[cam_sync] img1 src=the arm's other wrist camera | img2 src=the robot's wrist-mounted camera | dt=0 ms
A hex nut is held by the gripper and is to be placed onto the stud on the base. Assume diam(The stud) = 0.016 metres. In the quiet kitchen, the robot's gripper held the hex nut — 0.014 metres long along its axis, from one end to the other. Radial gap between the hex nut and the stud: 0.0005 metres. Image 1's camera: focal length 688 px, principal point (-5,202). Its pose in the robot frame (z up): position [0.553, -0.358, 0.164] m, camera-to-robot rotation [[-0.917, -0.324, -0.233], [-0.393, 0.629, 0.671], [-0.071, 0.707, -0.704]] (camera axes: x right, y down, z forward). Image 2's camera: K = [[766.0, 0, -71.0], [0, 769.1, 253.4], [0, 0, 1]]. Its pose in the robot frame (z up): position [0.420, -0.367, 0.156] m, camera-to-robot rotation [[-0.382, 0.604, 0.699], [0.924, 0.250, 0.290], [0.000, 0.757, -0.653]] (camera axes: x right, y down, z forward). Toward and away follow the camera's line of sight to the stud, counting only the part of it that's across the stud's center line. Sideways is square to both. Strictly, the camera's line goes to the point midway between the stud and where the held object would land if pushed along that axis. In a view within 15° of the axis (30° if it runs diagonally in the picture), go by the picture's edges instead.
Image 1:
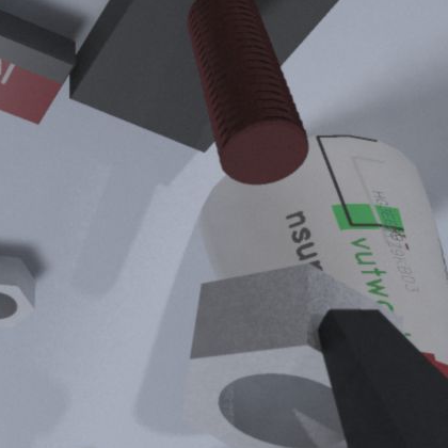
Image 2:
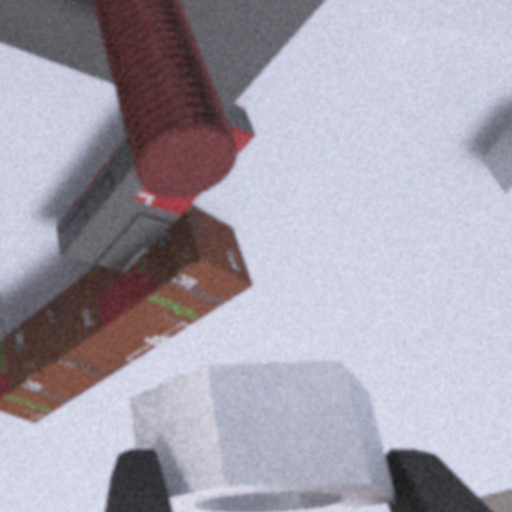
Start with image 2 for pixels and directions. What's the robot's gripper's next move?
Swing the hex nut's rear end 7° right and 13° towards the camera, pivoting on its leading end. Move the hex nut 2 mm right and 4 mm towards the camera. Then slide it straight on.
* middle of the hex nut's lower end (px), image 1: (288,330)
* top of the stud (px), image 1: (264,156)
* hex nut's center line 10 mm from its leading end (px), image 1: (286,389)
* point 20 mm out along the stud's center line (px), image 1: (290,237)
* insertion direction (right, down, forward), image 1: [0.07, -0.71, 0.70]
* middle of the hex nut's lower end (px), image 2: (247,393)
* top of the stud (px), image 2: (187,165)
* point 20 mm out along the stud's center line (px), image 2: (218,262)
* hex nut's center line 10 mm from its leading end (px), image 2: (261,472)
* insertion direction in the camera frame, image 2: [0.00, -0.76, 0.65]
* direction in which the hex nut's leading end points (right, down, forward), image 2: [0.01, -0.90, 0.44]
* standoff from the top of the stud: 38 mm
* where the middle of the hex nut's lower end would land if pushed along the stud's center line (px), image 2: (182,184)
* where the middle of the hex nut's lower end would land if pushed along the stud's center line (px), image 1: (240,156)
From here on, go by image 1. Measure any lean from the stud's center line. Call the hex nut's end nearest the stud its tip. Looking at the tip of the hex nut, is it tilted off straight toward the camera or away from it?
Away
